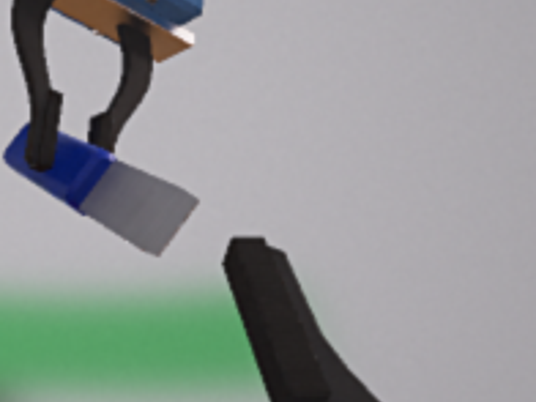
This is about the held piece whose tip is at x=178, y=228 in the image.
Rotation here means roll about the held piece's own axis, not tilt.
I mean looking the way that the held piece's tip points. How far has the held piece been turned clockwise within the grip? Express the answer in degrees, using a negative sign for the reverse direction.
-16
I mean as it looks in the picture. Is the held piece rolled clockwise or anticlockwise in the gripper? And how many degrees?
16° clockwise
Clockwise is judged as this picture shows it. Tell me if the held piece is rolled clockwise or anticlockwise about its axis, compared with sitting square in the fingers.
Clockwise
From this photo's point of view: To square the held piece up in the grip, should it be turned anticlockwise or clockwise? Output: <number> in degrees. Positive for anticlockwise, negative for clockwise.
+16
